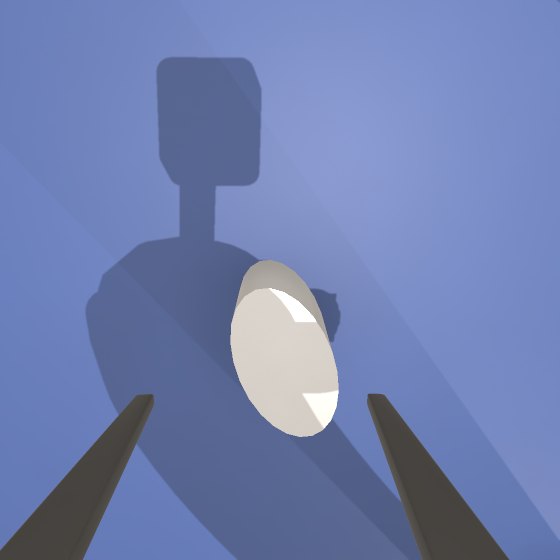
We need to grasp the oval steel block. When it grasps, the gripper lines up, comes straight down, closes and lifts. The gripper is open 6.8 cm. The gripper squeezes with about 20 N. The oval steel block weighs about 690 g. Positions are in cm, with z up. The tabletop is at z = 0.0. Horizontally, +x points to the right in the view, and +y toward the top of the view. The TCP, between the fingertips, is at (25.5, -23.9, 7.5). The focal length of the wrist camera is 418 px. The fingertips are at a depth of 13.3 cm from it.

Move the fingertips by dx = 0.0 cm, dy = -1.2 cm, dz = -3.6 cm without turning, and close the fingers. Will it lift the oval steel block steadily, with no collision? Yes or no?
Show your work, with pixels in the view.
Open fingertips: (180, 374) and (345, 374)
Their height above the table: 3.9 cm
Way in: clear.
The fingers overlap it by 0.3 cm from their tips.
Width at the pads: 3.9 cm
Once gripped, the pads press on it about 5° from head-on.
Weight: about 690 g
Center of mass: (284, 343), 0.6 cm horizontally from the middle of where it's gripped
The pads can hold that.
Answer: Yes

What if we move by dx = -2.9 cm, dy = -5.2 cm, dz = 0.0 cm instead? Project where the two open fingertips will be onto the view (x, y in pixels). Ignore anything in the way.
(86, 526) and (278, 525)

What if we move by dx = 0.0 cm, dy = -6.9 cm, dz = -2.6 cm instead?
(185, 506) and (344, 505)

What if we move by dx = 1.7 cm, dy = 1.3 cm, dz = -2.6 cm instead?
(215, 329) and (399, 329)

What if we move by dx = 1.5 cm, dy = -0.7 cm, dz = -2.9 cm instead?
(215, 372) and (388, 372)

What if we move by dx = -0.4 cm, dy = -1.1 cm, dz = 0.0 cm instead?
(144, 427) and (352, 427)

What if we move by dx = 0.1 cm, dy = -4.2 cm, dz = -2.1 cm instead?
(180, 461) and (351, 461)
